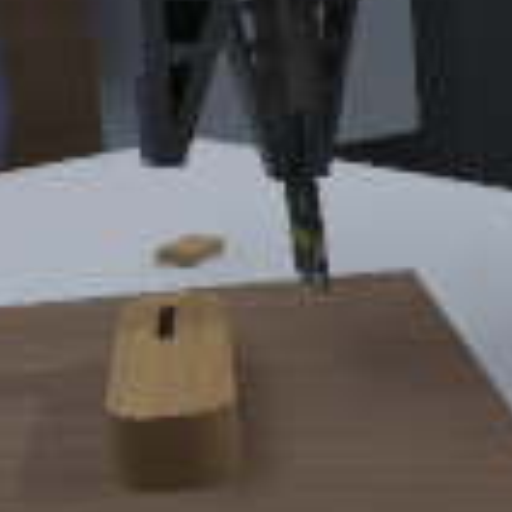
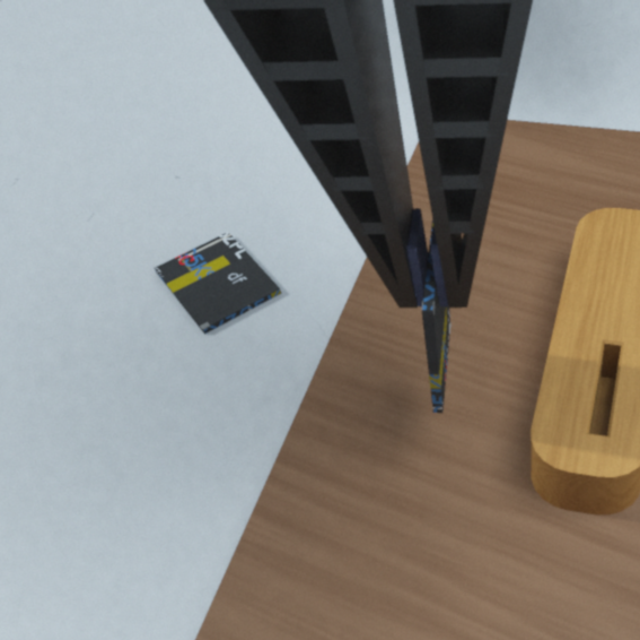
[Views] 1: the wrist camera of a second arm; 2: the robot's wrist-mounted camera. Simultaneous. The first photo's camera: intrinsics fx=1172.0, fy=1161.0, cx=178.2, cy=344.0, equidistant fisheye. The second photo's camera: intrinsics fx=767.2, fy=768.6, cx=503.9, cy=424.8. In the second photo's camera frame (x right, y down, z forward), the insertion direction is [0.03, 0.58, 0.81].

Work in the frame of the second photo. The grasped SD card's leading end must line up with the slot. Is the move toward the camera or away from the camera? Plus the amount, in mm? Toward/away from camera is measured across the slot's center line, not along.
2.1 mm toward
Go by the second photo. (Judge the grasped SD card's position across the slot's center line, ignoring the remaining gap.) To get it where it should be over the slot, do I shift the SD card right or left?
right
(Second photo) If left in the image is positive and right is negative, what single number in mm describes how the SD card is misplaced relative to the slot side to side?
+35.8 mm
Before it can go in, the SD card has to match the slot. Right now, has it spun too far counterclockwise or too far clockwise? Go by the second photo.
counterclockwise
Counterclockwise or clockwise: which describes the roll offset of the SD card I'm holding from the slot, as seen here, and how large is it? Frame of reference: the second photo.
Counterclockwise, 10°.
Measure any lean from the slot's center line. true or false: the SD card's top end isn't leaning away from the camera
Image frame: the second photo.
true
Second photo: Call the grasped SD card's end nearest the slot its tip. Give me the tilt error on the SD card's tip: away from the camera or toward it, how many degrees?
Away from the camera, 2°
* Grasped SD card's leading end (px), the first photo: (312, 281)
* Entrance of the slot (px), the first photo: (166, 320)
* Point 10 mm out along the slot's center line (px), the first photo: (162, 280)
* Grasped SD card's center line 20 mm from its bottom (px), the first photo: (302, 200)
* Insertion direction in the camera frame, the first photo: [0.10, 0.94, 0.32]
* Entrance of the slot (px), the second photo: (605, 386)
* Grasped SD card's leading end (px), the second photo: (442, 367)
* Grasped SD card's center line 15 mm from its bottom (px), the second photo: (438, 322)
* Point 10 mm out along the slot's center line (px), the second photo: (609, 356)
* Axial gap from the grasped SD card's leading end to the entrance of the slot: 4.8 mm
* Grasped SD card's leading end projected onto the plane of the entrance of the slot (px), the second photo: (444, 381)
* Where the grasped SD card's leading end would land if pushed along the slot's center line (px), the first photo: (314, 301)
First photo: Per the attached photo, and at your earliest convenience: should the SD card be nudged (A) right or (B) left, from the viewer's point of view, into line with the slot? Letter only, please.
B
